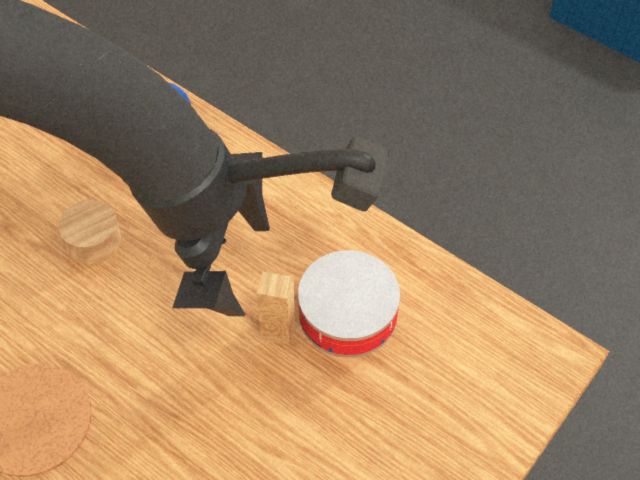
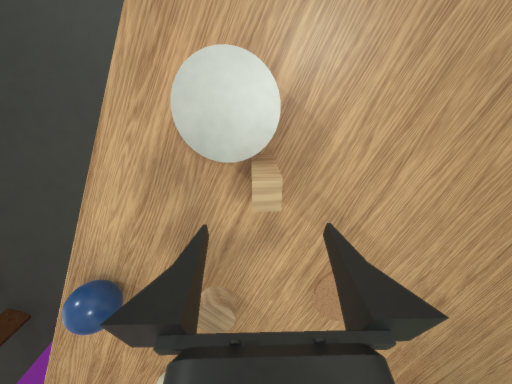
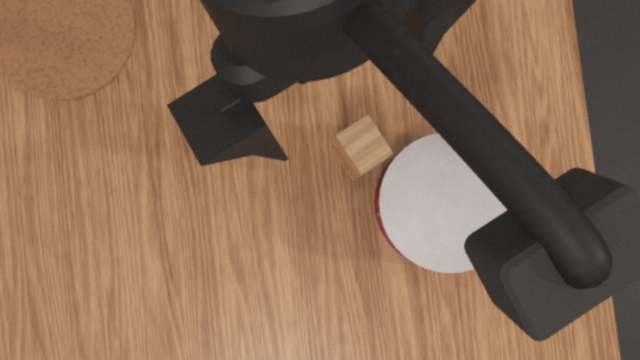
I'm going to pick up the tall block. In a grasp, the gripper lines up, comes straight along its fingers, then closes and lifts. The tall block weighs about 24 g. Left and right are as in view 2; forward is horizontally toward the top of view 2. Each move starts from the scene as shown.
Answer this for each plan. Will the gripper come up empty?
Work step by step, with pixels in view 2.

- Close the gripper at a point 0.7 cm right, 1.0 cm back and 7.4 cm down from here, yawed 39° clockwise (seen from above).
Open fingertips: (237, 175) and (296, 219)
Their height above the table: 1.7 cm
Way in: clear.
The fingers overlap it by 0.9 cm from their tips.
They only catch its edge, so the first finger pushes it aside.
Answer: Yes

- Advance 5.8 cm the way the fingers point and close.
Open fingertips: (217, 176) and (307, 175)
Their height above the table: 3.6 cm
Way in: clear.
The fingers overlap it by 4.4 cm from their tips.
Width at the pads: 2.0 cm
Once gripped, the pads press on it head-on.
Weight: about 24 g
Center of mass: (263, 177)
The pads can hold that.
Answer: No

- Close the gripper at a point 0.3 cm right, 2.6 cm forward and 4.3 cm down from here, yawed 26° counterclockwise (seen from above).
Open fingertips: (225, 193) and (312, 152)
Their height above the table: 4.7 cm
Way in: clear.
The fingers overlap it by 3.6 cm from their tips.
Width at the pads: 2.8 cm
Once gripped, the pads press on it head-on.
Weight: about 24 g
Center of mass: (263, 177)
The pads can hold that.
Answer: No

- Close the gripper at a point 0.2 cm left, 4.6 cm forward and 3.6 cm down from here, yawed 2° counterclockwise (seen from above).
Open fingertips: (209, 152) and (313, 147)
Their height above the table: 5.4 cm
Way in: clear.
The fingers overlap it by 2.8 cm from their tips.
Width at the pads: 2.0 cm
Once gripped, the pads press on it head-on.
Weight: about 24 g
Center of mass: (263, 177)
The pads can hold that.
Answer: No

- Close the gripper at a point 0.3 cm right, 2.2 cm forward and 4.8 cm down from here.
Open fingertips: (219, 177) and (312, 175)
Their height above the table: 4.2 cm
Way in: clear.
The fingers overlap it by 3.9 cm from their tips.
Width at the pads: 2.0 cm
Once gripped, the pads press on it head-on.
Weight: about 24 g
Center of mass: (263, 177)
The pads can hold that.
Answer: No

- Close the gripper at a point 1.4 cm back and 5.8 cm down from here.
Open fingertips: (220, 210) and (303, 208)
Their height above the table: 3.2 cm
Way in: clear.
Between the pads: nothing. They close 1.6 cm to the side of it.
Answer: Yes
